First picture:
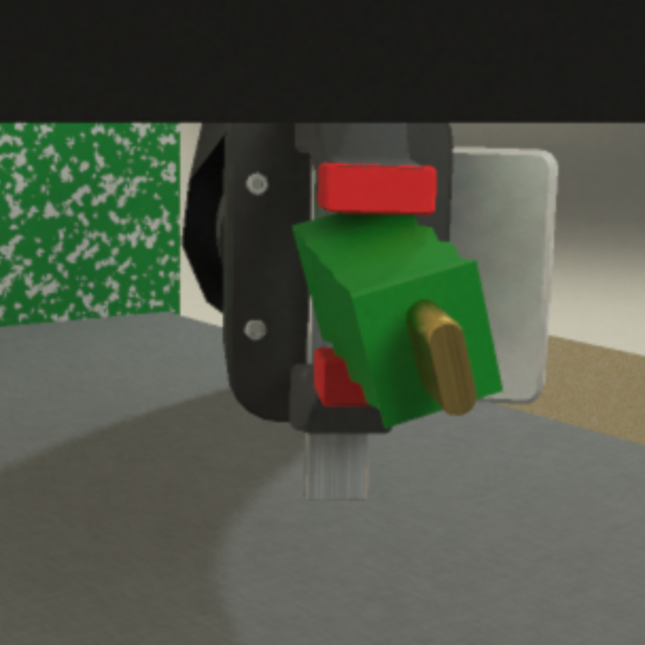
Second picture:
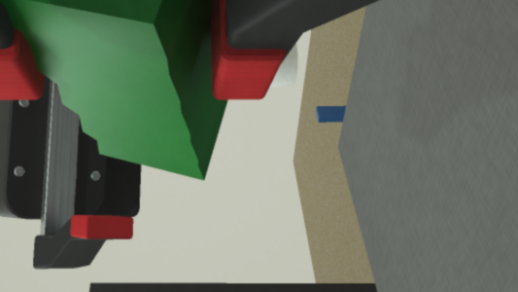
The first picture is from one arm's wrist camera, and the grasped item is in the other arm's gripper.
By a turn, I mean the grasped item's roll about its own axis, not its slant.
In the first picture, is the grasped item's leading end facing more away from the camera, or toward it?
Toward
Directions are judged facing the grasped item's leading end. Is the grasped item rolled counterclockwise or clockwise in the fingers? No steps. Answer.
Counterclockwise
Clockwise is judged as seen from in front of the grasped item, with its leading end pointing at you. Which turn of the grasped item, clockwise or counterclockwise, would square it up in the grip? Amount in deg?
Clockwise, 17°
